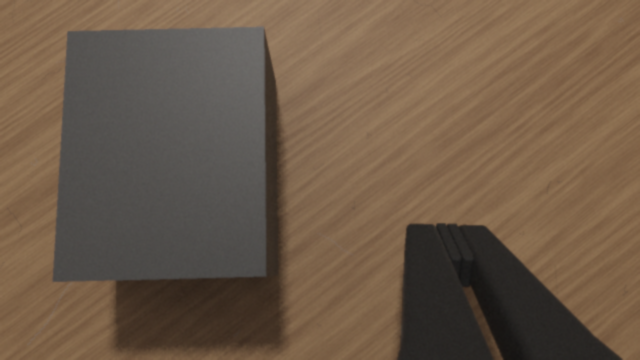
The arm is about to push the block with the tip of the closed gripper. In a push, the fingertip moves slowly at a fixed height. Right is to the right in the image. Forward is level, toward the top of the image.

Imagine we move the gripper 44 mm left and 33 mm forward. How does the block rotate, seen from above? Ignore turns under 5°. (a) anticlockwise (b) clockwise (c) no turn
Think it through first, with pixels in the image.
The push goes from (444, 236) to (244, 90).
In the image, it goes mostly left.
The center of mass is at (182, 164).
The push's line passes above the center of mass.
Pushing left, above the center of mass, turns it counterclockwise.
Answer: a

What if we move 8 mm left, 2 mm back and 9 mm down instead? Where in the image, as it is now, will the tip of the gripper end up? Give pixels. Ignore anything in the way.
(402, 247)
